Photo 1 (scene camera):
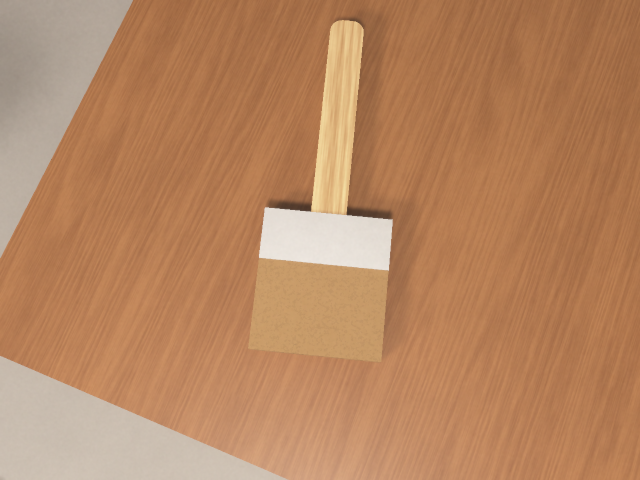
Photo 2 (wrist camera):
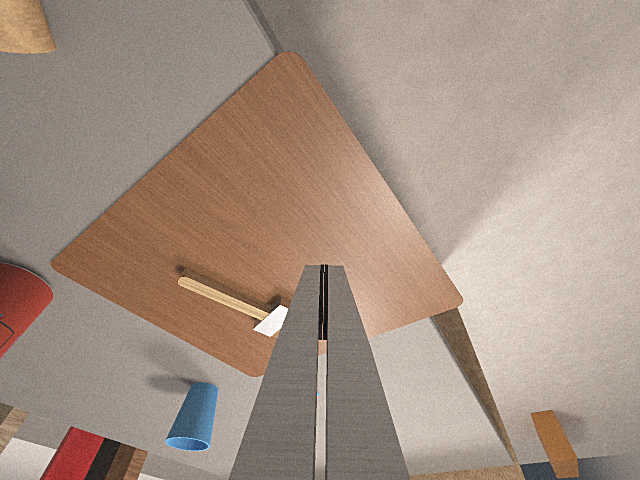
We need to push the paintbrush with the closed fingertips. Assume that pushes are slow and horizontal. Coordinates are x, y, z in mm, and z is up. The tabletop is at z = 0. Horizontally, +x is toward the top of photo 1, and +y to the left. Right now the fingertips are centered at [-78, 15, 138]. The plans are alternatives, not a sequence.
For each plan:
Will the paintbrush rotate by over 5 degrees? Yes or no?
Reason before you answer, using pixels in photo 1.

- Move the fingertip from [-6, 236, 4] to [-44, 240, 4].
Center of mass: [327, 226]
Path: [326, 1] to [320, 63]
Looking along the push, its line passes 13 mm right of the center of mass.
The fingertip meets that side 66° from head-on, so it slides along it, and the force ends up near the center of mass.
Answer: No

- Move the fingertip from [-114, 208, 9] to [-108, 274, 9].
Center of mass: [327, 226]
Path: [381, 185] to [253, 173]
Looking along the push, its line passes 24 mm right of the center of mass.
Pushing on the right turns it counterclockwise.
Answer: Yes

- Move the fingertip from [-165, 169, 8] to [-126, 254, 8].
Center of mass: [327, 226]
Path: [459, 282] to [292, 207]
Looking along the push, its line passes 1 mm right of the center of mass.
That leaves almost no lever to turn it.
Answer: No
